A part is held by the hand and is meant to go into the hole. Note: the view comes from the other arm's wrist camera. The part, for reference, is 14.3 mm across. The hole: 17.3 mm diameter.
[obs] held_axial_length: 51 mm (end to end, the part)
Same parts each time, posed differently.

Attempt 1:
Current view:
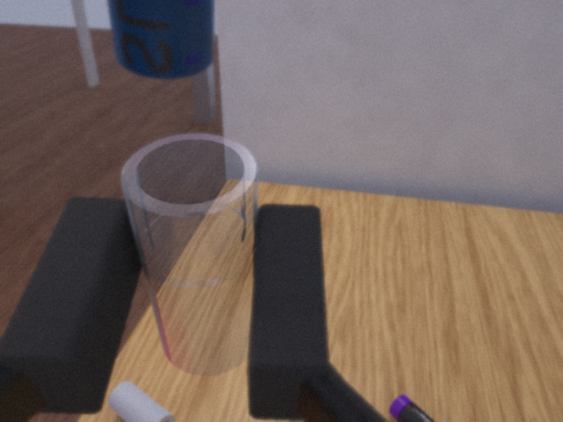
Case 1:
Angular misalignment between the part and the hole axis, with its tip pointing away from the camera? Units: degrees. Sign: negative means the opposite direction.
5

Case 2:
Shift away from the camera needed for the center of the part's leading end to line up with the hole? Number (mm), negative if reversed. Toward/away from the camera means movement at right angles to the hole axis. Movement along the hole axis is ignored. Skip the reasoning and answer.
-7.2

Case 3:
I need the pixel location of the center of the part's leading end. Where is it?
x=165, y=55

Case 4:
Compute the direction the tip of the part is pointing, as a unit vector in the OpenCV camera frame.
[-0.11, 0.69, 0.72]

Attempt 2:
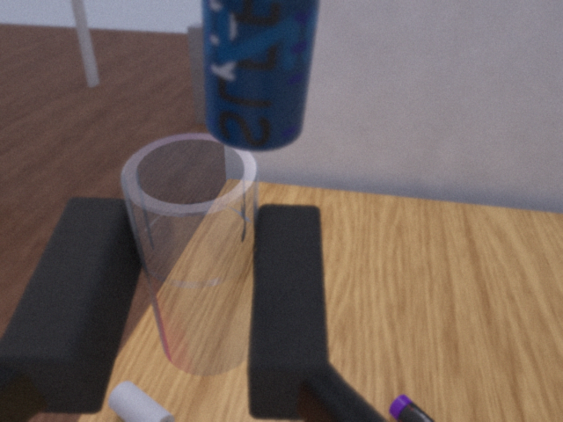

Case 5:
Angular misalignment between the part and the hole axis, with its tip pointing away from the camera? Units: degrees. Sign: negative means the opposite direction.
3

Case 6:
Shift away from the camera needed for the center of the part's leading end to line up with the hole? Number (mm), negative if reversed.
2.0

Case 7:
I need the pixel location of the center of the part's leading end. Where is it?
x=254, y=123

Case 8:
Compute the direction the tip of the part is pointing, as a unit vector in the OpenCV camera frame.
[-0.08, 0.70, 0.71]

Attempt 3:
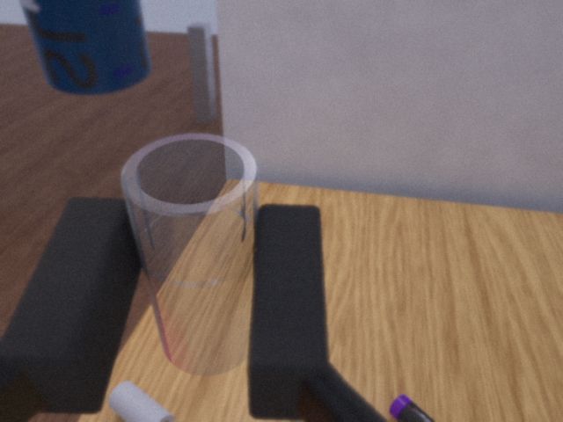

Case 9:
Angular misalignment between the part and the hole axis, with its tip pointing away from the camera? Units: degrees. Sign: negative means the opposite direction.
0

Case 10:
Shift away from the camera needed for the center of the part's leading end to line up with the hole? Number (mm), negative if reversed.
-4.9

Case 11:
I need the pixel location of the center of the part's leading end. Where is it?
x=100, y=72

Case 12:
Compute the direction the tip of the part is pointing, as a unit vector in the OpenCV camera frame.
[-0.03, 0.74, 0.68]

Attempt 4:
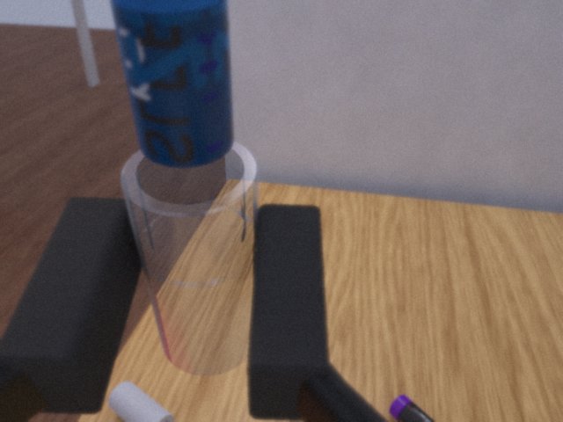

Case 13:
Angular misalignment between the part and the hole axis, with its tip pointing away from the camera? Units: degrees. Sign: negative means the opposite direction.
0

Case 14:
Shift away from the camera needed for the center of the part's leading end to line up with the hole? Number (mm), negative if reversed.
0.0

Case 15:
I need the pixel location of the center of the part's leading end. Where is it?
x=187, y=141

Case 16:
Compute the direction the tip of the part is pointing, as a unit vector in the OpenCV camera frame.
[-0.03, 0.74, 0.68]

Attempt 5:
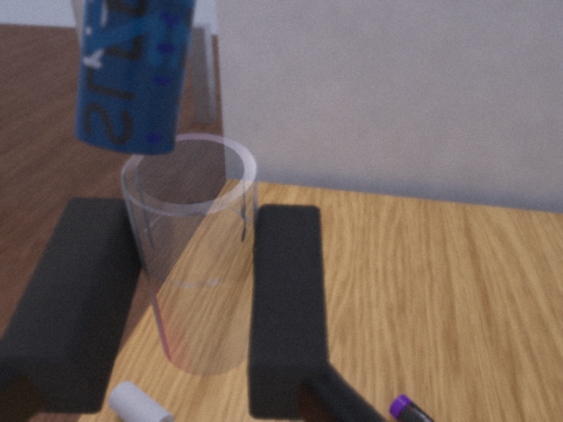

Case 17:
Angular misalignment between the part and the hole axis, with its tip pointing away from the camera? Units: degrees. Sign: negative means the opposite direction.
-20

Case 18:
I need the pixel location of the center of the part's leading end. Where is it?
x=125, y=142

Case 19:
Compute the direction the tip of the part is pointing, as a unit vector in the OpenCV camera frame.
[-0.21, 0.92, 0.32]

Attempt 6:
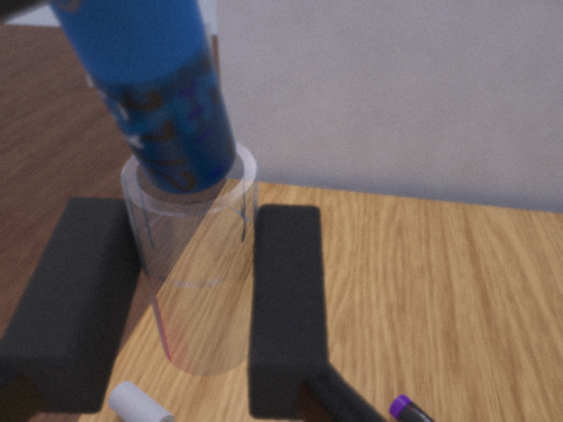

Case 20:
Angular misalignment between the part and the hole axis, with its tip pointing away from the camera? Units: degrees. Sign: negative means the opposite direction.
15

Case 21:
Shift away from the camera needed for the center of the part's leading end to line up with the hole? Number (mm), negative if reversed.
2.2

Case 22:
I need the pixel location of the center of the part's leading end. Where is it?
x=190, y=156

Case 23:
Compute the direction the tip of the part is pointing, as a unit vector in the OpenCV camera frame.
[0.09, 0.51, 0.86]

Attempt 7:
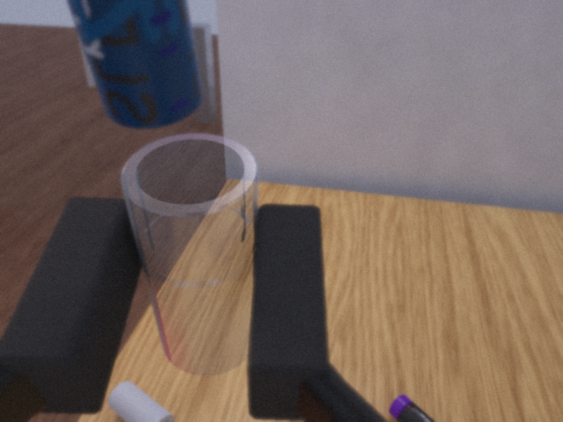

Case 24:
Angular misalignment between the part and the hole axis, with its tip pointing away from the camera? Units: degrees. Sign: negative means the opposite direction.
4

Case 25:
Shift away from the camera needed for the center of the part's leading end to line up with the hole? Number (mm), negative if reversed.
-2.6

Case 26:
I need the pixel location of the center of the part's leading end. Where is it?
x=155, y=101

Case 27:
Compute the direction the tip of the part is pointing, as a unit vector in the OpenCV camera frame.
[0.03, 0.68, 0.73]

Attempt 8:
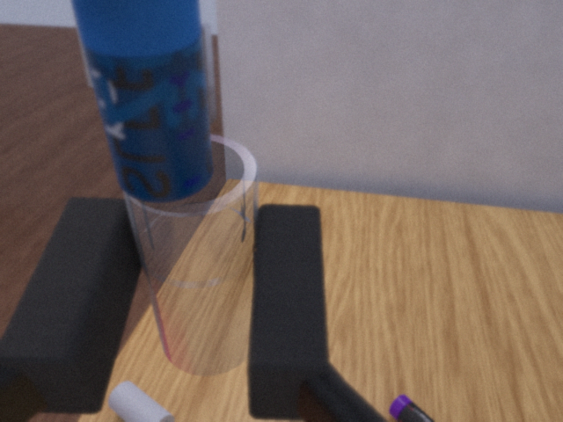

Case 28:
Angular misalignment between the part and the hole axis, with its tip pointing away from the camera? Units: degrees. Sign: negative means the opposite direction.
0

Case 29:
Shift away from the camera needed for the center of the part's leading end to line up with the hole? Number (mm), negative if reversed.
2.6

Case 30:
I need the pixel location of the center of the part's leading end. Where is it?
x=166, y=173

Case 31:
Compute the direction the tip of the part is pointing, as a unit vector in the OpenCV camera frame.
[-0.03, 0.73, 0.68]
